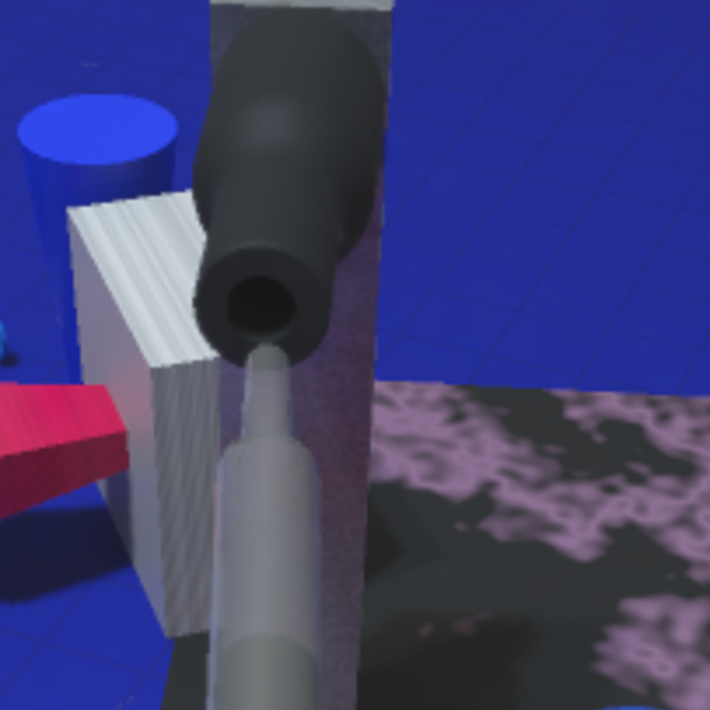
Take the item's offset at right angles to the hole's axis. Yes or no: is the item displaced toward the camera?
No
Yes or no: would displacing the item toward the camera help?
Yes
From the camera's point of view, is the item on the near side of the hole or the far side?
The far side.
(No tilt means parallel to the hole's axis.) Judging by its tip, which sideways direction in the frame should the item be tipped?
Right
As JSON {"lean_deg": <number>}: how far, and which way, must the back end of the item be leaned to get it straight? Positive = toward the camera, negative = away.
{"lean_deg": -2}
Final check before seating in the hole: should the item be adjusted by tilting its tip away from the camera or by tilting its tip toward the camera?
It should be adjusted by tilting its tip 2° toward the camera.
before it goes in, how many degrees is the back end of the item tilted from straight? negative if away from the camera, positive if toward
+2°
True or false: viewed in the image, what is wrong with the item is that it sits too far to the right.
True
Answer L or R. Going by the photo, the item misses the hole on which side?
R
